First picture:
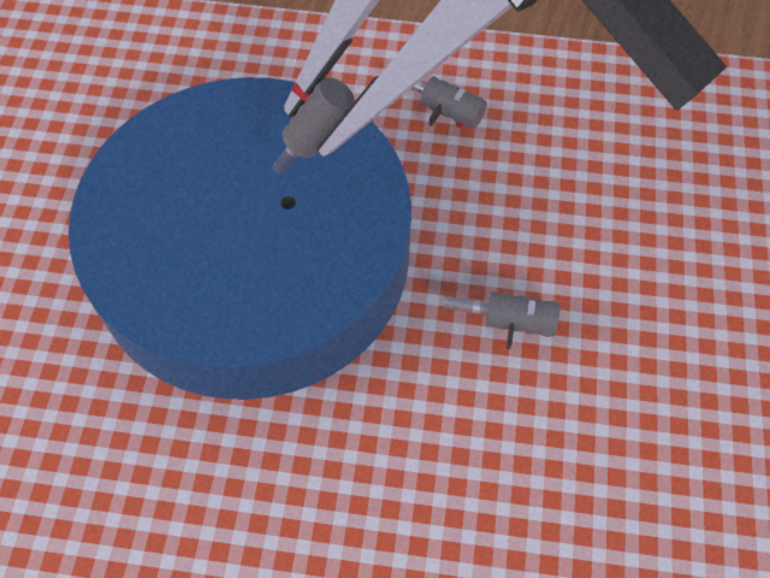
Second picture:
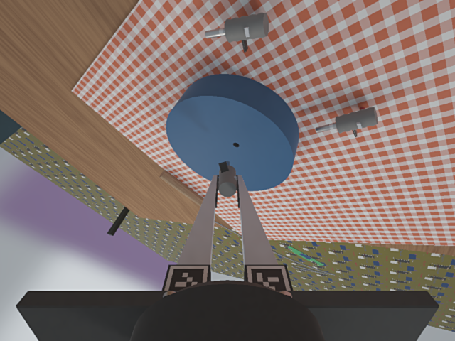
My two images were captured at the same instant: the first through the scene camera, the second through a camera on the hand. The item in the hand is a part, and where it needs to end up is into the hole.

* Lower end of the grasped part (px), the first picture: [278, 169]
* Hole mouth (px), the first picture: [288, 202]
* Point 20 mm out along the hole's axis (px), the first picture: [282, 168]
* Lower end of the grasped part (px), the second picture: [227, 163]
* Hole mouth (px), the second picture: [236, 144]
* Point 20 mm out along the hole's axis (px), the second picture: [228, 162]
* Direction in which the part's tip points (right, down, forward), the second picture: [0.00, -0.46, 0.89]
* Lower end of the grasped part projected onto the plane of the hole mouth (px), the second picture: [235, 145]
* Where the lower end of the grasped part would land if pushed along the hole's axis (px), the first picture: [284, 203]

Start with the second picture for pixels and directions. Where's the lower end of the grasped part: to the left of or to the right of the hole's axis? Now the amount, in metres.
Left, 0.0004 m

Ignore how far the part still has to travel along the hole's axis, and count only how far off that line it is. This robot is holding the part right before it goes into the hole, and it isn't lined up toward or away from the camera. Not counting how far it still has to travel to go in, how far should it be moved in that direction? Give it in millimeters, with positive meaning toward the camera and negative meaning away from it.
+1.2 mm

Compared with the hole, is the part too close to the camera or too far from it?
Too far

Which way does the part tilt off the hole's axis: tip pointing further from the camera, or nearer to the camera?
Further

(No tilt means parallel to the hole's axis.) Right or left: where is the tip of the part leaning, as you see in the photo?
left
